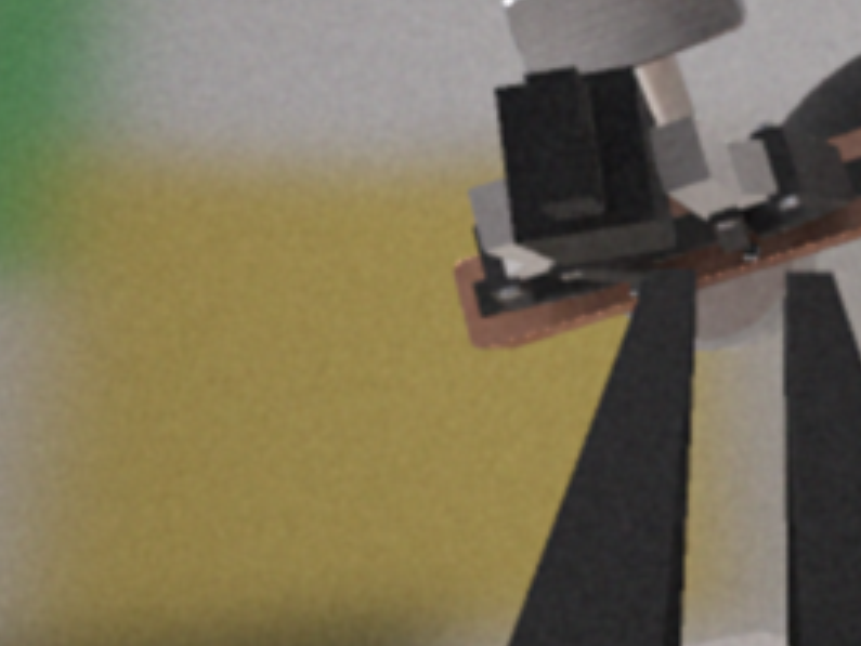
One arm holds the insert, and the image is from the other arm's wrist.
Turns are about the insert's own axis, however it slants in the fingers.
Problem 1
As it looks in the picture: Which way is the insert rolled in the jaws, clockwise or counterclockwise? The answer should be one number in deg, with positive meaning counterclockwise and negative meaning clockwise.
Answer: -8

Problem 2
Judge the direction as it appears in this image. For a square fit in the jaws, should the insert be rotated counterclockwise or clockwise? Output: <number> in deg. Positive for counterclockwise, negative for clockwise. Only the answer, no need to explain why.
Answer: 8

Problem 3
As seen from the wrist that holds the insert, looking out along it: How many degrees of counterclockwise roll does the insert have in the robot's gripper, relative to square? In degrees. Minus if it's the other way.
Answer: 8
